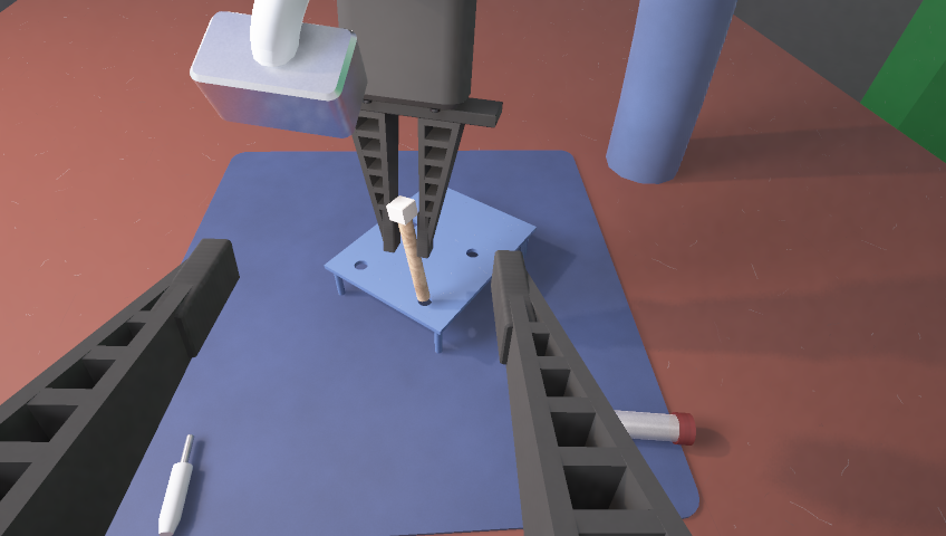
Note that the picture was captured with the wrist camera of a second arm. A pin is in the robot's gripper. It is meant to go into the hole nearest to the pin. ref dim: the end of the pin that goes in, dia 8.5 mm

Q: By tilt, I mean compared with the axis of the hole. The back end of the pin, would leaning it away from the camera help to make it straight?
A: No

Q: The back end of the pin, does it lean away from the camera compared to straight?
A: Yes

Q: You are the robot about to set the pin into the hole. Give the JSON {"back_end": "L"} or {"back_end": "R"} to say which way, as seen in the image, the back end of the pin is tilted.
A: {"back_end": "L"}

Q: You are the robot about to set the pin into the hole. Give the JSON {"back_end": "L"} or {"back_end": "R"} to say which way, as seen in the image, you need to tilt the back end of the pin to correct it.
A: {"back_end": "R"}

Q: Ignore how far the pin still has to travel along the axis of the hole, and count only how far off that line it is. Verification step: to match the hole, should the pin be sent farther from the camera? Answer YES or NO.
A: YES
